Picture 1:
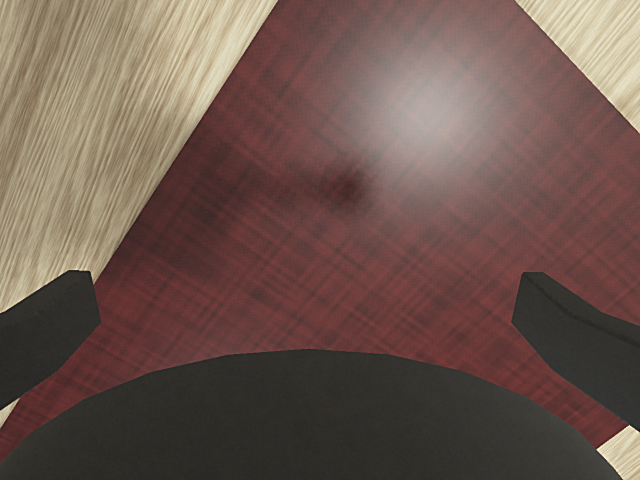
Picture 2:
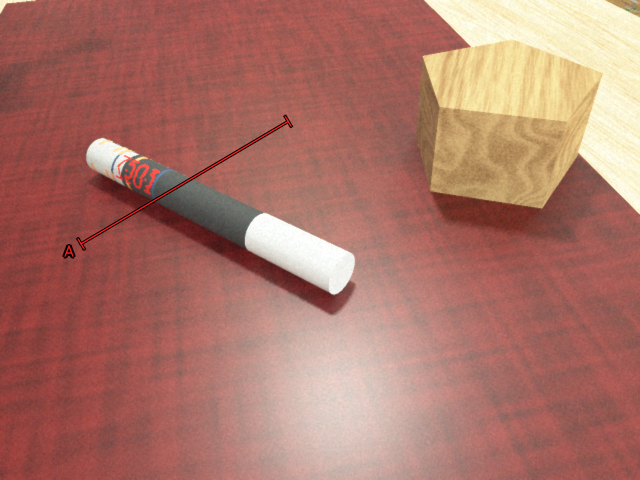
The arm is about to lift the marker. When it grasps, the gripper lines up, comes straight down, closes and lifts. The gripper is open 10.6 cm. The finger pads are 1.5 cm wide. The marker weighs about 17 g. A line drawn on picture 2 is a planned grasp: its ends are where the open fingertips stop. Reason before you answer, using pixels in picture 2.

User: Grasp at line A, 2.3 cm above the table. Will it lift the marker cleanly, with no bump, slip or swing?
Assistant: Open fingertips: (81, 243) and (288, 121)
Way in: clear.
Between the pads: nothing. They close 0.7 cm short of it.
Answer: No.
